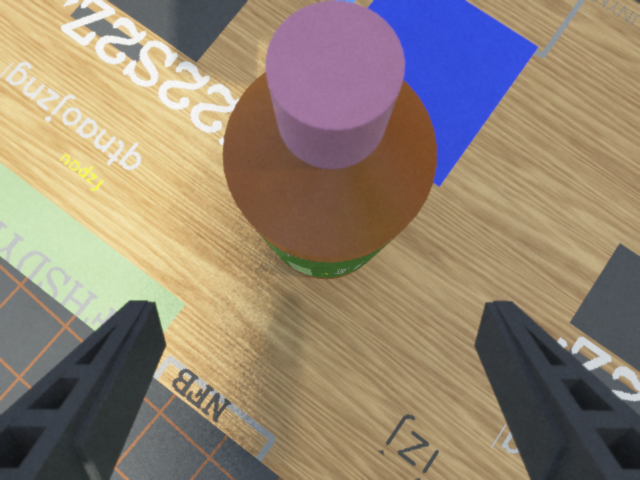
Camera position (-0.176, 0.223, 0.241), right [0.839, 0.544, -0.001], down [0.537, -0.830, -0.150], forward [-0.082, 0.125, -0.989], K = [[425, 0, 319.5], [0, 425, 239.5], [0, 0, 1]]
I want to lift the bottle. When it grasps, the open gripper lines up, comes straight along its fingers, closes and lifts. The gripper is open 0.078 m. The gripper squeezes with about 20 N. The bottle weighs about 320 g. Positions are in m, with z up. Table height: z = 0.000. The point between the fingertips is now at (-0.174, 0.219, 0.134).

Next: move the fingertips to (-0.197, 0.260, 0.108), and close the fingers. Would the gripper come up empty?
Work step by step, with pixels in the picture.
Open fingertips: (205, 172) and (447, 172)
Their height above the table: 0.108 m
Way in: clear.
The fingers overlap it by 0.026 m from their tips.
Width at the pads: 0.066 m
Once gripped, the pads press on it head-on.
Weight: about 320 g
Center of mass: (327, 190)
The pads can hold that.
Answer: No.

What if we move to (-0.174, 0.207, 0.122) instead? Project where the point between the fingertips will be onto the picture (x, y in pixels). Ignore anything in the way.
(296, 359)

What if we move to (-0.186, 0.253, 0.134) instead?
(352, 184)

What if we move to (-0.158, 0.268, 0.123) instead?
(462, 205)

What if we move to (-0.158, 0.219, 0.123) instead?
(368, 353)
